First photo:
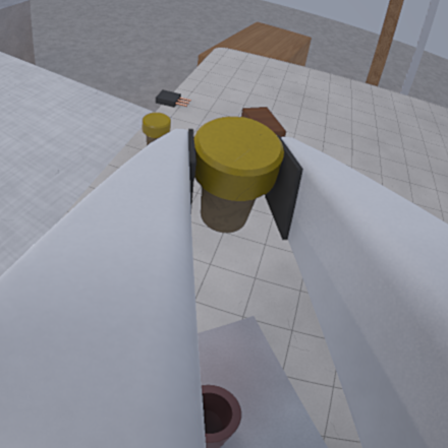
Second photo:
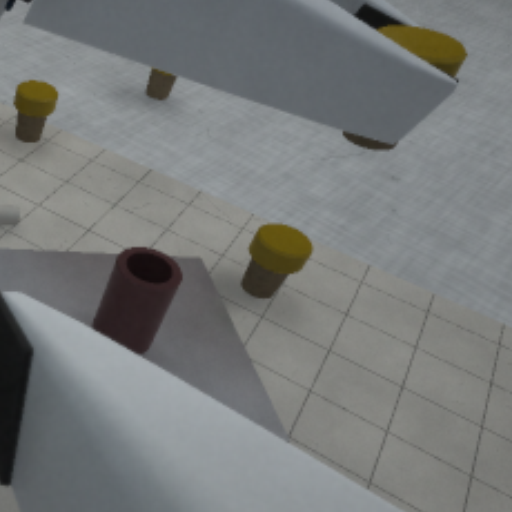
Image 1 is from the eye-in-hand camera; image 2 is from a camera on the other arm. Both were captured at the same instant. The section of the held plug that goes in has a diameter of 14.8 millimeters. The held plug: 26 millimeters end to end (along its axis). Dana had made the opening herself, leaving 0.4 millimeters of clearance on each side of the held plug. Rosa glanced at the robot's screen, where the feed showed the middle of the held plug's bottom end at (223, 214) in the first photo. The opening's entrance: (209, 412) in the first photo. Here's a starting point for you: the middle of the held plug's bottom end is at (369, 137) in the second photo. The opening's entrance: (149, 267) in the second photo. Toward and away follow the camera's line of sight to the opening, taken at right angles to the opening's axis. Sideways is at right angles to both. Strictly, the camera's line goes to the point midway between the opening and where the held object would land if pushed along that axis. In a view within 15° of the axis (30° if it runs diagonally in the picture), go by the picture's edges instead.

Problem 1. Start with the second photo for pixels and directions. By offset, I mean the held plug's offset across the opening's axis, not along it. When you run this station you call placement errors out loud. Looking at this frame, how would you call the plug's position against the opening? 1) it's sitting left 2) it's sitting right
2
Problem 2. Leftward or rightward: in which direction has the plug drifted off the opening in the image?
Rightward
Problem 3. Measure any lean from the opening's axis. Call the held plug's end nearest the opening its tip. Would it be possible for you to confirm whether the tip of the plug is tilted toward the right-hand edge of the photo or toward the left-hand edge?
It is tilted toward the right-hand edge.
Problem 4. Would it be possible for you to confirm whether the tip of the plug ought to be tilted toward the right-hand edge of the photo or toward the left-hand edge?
It ought to be tilted toward the left-hand edge.
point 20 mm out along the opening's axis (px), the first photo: (216, 397)
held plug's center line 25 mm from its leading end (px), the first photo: (239, 144)
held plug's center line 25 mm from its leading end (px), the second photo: (416, 45)
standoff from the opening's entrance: 60 mm
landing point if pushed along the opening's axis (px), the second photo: (270, 297)
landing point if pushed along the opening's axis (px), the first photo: (203, 317)
